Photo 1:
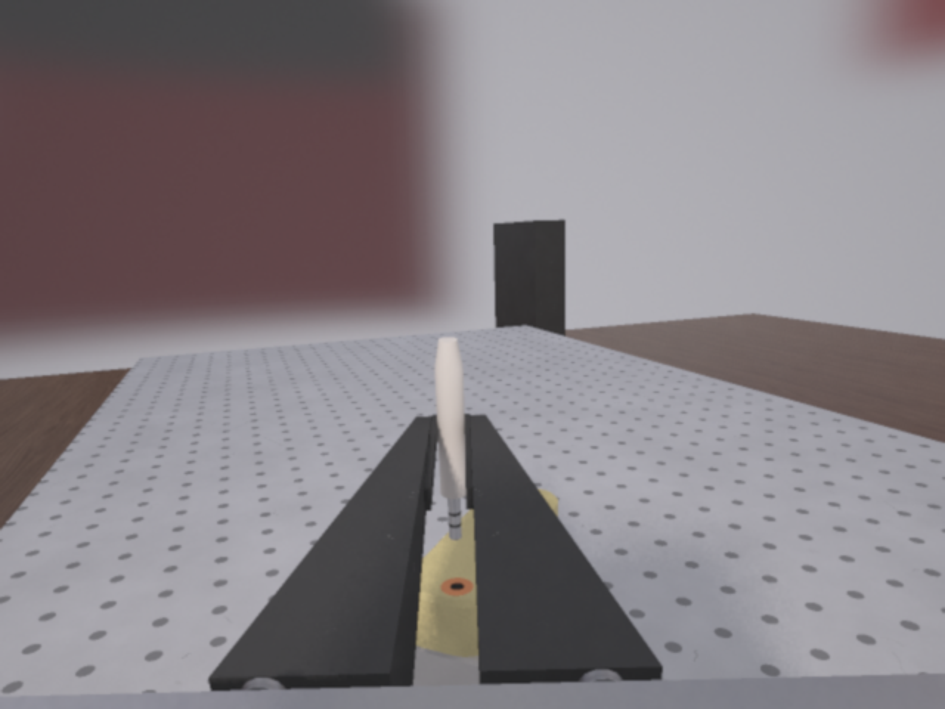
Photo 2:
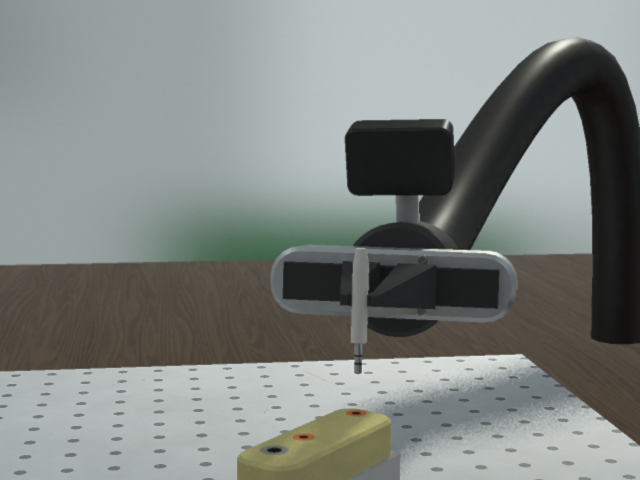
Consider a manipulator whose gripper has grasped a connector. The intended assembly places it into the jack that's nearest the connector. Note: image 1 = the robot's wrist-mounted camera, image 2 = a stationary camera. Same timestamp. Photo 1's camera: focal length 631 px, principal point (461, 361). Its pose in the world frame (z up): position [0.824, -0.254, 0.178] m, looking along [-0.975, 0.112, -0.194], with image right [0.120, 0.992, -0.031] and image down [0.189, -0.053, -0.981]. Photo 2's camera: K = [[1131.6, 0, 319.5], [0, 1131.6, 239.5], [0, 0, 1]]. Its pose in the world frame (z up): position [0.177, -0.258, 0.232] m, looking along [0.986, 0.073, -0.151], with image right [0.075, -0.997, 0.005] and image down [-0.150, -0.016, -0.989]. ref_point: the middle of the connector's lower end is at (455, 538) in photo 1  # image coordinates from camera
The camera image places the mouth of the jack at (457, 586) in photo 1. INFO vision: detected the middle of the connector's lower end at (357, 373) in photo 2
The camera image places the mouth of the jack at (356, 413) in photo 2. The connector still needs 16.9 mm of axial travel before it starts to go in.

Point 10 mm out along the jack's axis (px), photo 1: (456, 554)
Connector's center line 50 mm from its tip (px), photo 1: (448, 362)
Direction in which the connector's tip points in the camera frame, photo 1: [0.03, 0.95, 0.30]
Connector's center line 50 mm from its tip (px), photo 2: (361, 261)
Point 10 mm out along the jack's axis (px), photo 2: (356, 391)
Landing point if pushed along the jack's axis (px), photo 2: (357, 410)
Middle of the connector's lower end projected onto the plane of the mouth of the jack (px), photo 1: (457, 594)
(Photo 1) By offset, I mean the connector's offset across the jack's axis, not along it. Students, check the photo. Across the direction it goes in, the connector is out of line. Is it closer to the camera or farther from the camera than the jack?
Closer
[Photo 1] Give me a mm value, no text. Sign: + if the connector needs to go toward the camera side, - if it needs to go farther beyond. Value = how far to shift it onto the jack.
-4
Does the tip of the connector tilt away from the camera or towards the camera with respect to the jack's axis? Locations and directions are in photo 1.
Away
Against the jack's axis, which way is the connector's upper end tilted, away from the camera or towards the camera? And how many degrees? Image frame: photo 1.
Towards, 7 degrees
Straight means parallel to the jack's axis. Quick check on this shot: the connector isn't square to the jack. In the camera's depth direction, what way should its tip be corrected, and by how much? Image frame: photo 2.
Away from the camera, 6°
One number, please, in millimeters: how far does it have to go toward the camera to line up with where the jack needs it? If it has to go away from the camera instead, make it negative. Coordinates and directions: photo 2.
+4 mm
